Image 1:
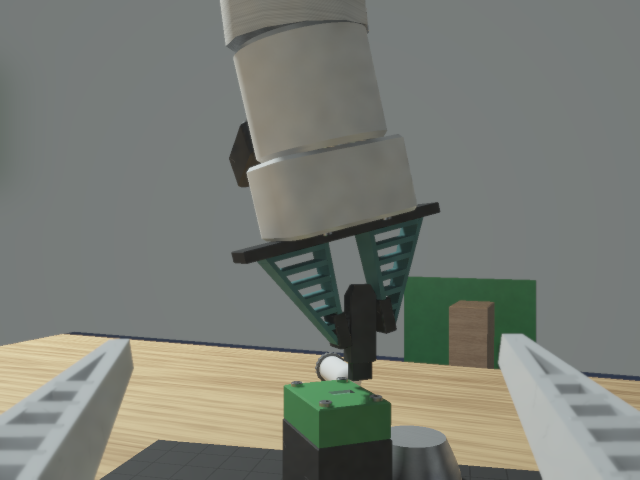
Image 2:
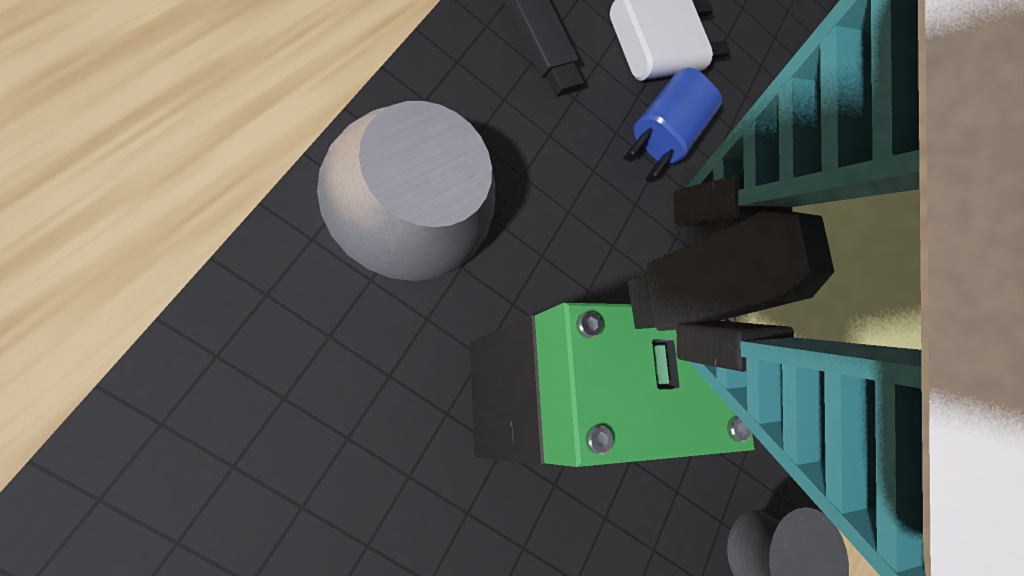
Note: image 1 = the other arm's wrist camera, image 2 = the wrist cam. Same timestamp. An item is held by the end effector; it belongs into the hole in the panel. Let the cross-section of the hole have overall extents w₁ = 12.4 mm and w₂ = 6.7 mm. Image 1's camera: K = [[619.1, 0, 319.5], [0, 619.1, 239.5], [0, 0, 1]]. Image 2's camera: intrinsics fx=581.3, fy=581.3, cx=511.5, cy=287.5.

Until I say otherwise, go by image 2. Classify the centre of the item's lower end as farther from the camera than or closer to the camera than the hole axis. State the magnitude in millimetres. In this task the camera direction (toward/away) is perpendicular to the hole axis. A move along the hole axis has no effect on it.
4.9 mm closer
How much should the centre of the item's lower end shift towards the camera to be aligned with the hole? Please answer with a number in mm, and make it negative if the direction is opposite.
-4.9
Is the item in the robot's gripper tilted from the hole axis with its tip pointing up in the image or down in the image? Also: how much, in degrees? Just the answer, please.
0°
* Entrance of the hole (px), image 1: (341, 392)
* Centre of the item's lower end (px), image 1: (360, 379)
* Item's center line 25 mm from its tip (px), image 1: (360, 331)
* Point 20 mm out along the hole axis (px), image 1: (341, 352)
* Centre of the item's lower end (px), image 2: (641, 304)
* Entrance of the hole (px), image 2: (665, 363)
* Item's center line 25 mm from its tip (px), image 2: (711, 280)
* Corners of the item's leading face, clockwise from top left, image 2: (627, 281), (648, 280), (655, 328), (634, 329)
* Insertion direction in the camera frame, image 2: [-0.37, 0.22, 0.90]
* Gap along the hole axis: 3.7 mm
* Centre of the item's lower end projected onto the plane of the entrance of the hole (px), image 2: (632, 307)
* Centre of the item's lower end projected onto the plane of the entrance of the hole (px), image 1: (360, 386)
